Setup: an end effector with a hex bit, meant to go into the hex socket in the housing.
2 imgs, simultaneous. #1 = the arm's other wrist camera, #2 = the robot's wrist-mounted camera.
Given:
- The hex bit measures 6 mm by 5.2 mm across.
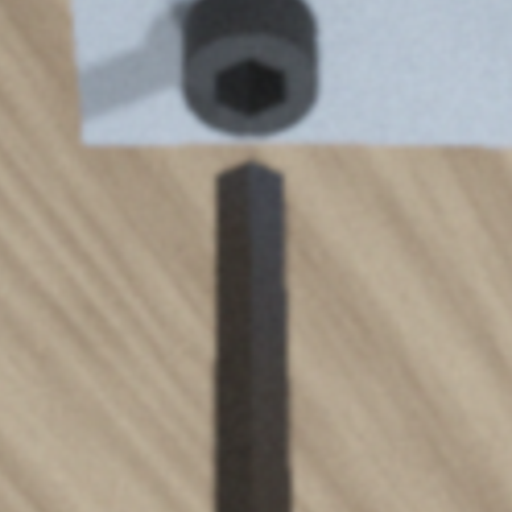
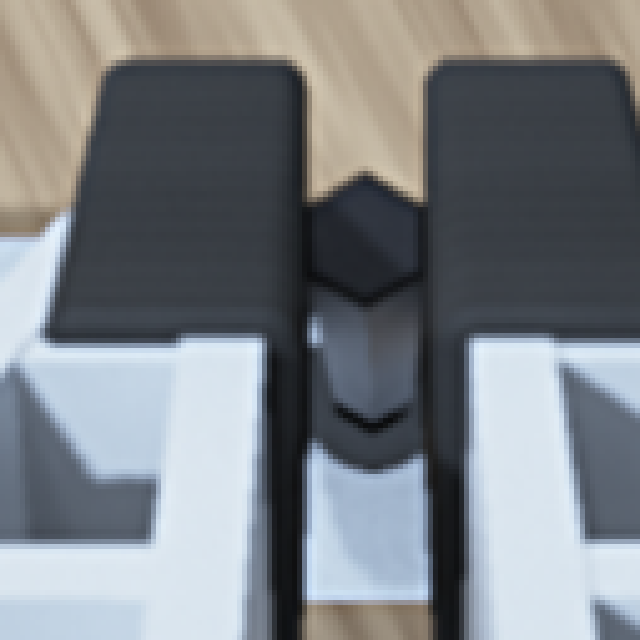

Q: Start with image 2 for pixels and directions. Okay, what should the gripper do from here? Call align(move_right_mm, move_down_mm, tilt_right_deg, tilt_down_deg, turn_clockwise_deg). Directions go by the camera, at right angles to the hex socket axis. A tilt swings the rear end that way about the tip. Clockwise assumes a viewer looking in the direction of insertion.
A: align(0.0, 0.0, 0, 0, 0)
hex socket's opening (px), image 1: (250, 87)
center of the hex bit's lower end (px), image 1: (250, 184)
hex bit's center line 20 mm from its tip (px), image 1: (251, 381)
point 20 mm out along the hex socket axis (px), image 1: (250, 264)
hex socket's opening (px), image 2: (373, 392)
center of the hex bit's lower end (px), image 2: (373, 378)
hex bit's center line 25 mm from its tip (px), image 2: (371, 342)
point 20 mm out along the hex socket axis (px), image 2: (373, 367)
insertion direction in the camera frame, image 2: [-0.02, 0.12, 0.99]
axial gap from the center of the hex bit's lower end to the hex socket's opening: 12 mm
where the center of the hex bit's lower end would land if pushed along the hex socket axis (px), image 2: (373, 392)
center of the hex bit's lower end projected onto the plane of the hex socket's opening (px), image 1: (250, 87)
